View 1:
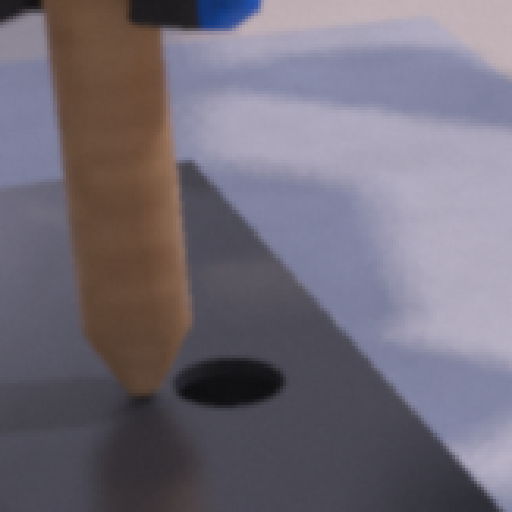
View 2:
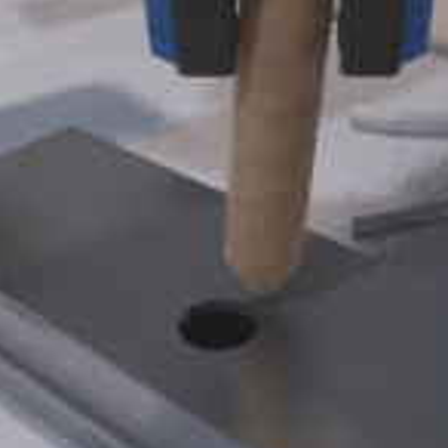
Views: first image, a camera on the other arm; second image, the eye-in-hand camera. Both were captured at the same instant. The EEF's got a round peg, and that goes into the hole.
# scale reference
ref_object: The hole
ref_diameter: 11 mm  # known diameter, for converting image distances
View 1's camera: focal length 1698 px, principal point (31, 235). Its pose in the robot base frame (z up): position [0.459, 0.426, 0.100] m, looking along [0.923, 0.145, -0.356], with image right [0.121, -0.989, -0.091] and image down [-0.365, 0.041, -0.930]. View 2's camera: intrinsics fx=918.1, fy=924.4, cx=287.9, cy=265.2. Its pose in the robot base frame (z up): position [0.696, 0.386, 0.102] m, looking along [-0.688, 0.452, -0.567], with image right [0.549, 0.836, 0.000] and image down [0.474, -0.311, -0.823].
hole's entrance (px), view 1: (228, 382)
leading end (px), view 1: (143, 388)
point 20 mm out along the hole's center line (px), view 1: (217, 189)
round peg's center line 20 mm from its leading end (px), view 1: (121, 188)
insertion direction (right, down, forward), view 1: [0.09, 0.93, 0.36]
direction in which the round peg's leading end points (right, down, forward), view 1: [0.12, 0.96, 0.25]
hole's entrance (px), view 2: (218, 324)
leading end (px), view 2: (259, 289)
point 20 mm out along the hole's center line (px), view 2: (211, 194)
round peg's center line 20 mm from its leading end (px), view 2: (271, 168)
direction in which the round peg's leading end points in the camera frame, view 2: [-0.09, 0.78, 0.62]
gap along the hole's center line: 0.9 mm
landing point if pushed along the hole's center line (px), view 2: (259, 295)
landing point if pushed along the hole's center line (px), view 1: (143, 396)
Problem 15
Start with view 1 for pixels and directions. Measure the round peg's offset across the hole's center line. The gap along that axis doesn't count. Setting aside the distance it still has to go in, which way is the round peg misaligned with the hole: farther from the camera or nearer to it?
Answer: Nearer
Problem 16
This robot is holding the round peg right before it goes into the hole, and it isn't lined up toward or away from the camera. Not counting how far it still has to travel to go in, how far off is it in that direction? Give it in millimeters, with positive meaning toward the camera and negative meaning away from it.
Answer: +2.0 mm
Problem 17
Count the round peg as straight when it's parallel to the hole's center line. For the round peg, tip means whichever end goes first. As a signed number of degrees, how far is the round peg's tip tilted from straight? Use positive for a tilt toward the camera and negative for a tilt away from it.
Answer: +6°
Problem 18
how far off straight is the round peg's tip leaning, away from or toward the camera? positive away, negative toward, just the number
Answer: -6°
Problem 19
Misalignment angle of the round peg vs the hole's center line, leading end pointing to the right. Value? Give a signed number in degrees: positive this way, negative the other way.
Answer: 2
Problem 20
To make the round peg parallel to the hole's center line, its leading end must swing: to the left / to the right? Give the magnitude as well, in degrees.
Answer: 2° left
